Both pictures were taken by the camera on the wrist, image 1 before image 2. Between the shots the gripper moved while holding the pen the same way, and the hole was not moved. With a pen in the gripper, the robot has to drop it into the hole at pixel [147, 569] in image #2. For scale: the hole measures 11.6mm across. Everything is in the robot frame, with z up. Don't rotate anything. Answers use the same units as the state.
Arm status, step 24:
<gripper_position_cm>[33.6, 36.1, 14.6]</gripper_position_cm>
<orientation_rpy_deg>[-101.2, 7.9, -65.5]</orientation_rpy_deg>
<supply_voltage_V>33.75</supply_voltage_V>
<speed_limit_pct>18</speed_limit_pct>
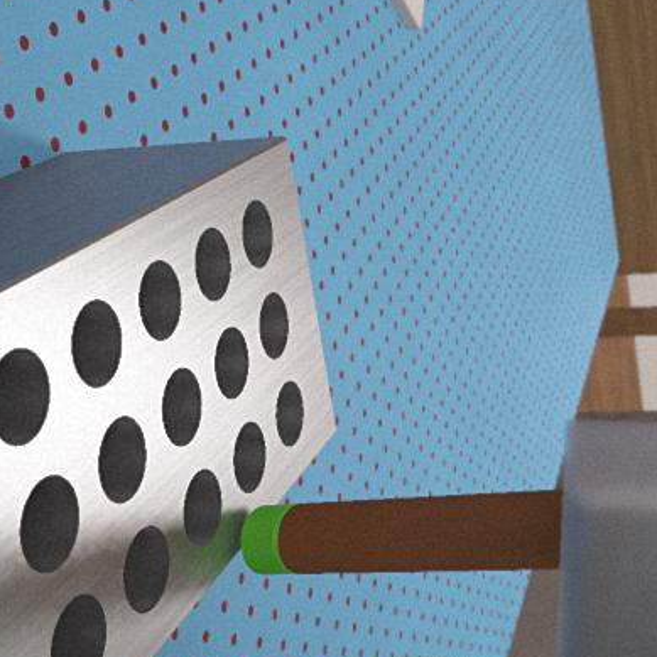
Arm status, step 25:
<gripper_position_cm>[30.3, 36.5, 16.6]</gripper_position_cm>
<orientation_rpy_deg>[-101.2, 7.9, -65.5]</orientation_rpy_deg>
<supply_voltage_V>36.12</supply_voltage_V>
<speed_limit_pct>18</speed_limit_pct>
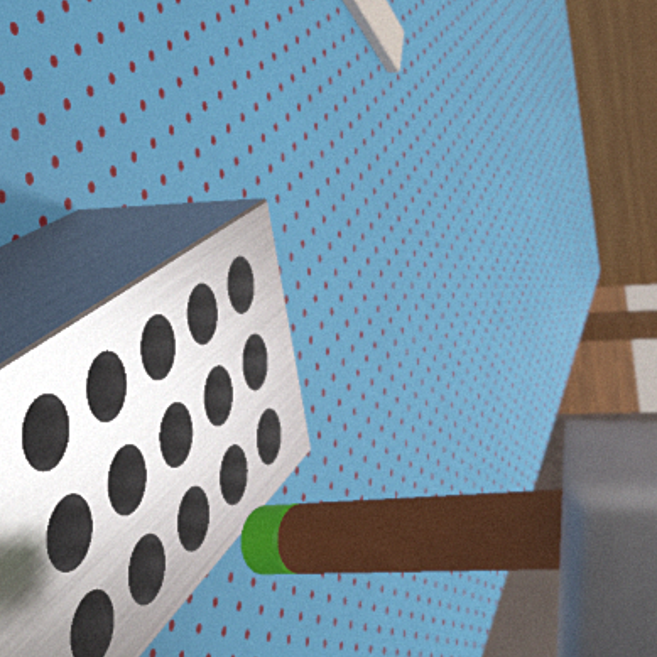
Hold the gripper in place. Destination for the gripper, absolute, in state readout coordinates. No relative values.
[30.3, 36.5, 16.6]

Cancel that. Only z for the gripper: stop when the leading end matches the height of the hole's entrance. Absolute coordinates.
[30.3, 36.5, 14.4]
